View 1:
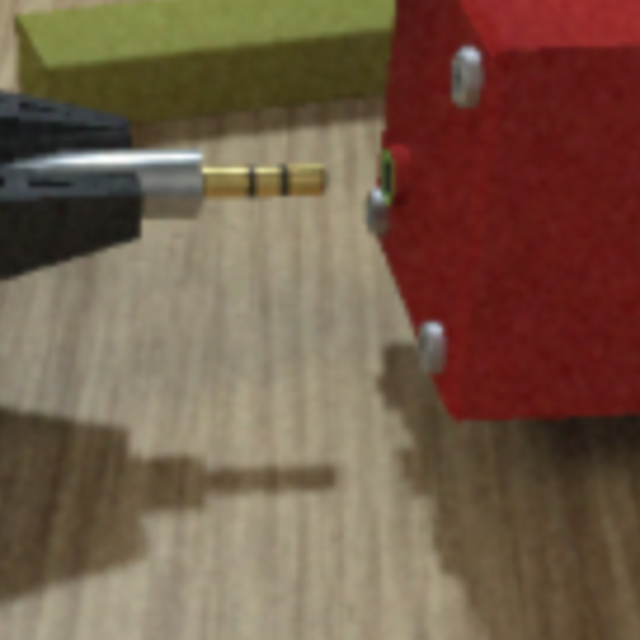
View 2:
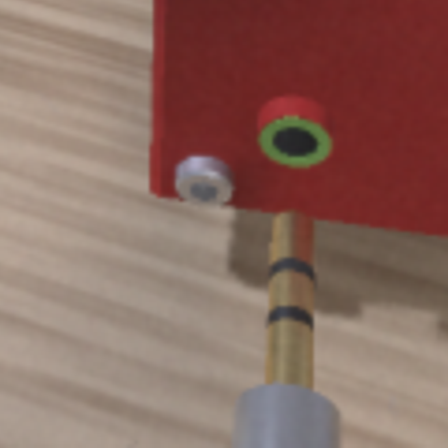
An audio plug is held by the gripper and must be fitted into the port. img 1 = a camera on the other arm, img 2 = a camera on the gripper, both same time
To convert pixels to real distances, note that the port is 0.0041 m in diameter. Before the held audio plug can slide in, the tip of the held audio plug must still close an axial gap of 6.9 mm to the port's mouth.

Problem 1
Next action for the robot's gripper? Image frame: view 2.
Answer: It's lined up and straight, so slide it straight in.
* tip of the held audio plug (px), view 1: (324, 179)
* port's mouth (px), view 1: (387, 177)
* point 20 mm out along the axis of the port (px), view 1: (205, 183)
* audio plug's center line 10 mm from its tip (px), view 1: (234, 182)
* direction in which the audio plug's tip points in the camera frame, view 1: [1.00, -0.04, 0.06]
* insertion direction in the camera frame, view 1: [1.00, -0.05, 0.06]
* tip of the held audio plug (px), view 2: (294, 219)
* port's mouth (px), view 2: (295, 142)
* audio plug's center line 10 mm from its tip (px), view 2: (289, 352)
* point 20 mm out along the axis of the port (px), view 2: (288, 401)
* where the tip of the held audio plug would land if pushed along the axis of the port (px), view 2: (296, 142)
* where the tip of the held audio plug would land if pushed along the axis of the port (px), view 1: (387, 177)
